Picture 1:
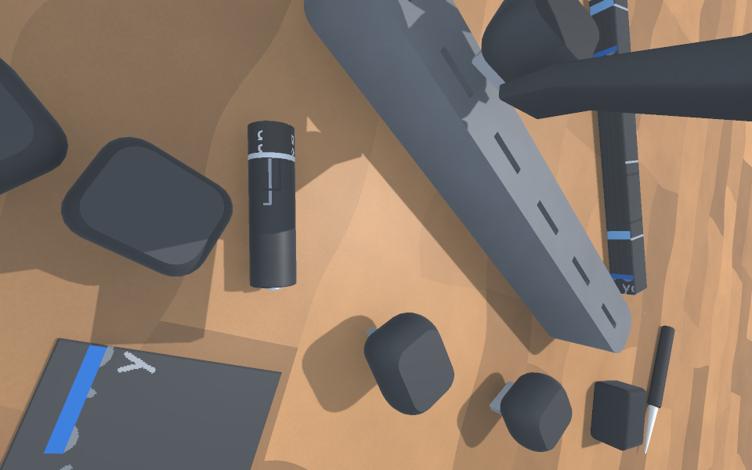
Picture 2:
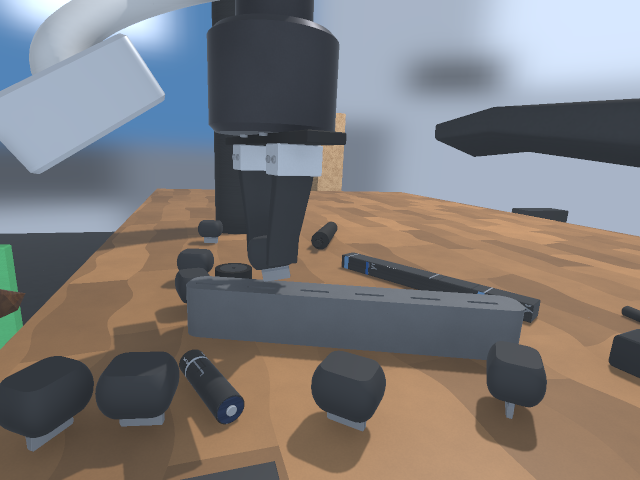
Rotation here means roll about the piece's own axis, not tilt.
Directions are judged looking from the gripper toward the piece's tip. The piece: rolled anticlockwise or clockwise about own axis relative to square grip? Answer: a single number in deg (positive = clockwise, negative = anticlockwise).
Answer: 30

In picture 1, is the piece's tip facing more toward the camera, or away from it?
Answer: away
